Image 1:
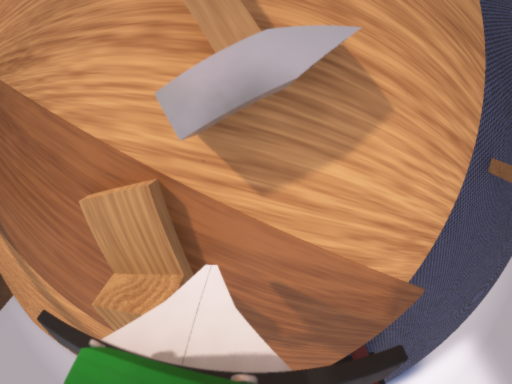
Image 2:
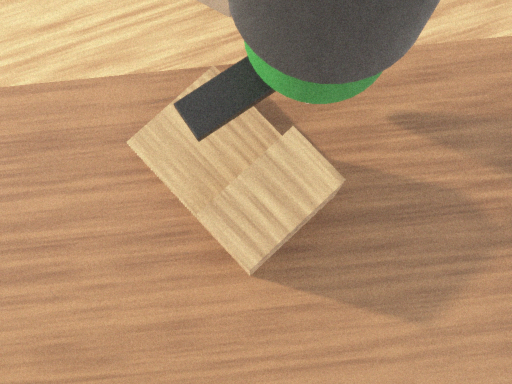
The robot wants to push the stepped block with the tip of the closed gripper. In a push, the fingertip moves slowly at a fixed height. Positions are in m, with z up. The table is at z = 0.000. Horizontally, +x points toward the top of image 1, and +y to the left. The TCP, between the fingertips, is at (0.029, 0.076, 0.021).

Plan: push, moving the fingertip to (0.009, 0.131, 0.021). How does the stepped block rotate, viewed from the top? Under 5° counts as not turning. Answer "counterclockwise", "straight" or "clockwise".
straight

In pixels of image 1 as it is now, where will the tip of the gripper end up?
(125, 283)

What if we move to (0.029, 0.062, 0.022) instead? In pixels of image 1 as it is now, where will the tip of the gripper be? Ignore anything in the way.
(244, 270)

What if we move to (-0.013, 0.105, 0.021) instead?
(174, 313)

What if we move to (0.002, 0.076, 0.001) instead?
(223, 277)

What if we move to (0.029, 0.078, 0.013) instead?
(211, 256)

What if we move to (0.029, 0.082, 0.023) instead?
(197, 269)
